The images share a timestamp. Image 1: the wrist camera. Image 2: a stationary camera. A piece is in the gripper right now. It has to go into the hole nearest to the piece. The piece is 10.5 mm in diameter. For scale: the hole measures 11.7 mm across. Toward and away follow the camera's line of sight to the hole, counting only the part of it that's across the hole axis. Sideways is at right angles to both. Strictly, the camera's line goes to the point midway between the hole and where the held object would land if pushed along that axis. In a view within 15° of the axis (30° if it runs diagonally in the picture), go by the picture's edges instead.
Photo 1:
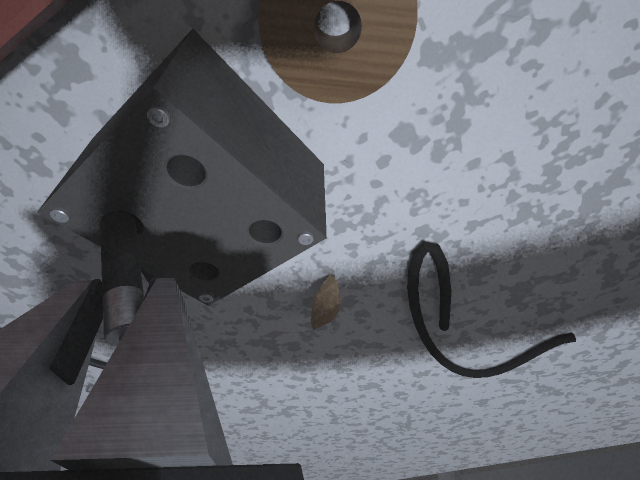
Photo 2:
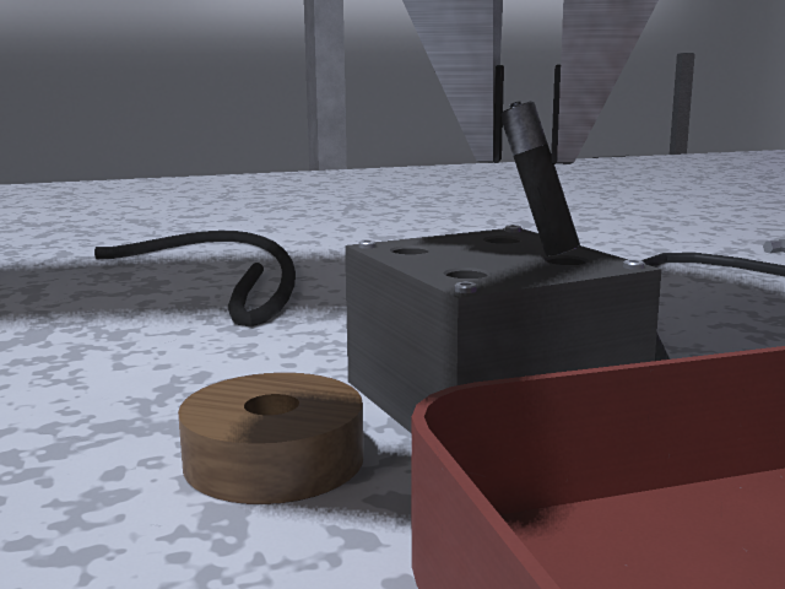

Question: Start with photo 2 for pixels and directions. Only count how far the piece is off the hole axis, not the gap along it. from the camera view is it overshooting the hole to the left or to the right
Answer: to the left
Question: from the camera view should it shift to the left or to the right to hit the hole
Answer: to the right
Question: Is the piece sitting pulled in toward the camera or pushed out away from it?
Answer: Pulled in toward the camera, 4.7 mm.
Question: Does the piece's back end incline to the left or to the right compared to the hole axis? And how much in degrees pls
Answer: left, 20°
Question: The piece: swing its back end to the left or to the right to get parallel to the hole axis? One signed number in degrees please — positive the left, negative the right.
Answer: -20
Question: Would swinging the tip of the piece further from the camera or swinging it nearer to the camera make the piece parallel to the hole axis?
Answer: further
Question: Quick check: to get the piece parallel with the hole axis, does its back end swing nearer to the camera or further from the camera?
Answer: nearer
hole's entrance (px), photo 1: [124, 224]
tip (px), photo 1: [118, 222]
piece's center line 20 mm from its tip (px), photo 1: [121, 267]
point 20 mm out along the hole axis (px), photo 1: [102, 268]
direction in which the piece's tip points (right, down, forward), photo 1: [-0.37, -0.72, 0.59]
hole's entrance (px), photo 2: [566, 260]
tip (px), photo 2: [563, 251]
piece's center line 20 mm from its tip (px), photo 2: [542, 186]
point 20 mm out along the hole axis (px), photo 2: [569, 193]
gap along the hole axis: 3.8 mm
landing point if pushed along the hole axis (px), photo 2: [562, 263]
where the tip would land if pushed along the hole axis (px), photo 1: [121, 214]
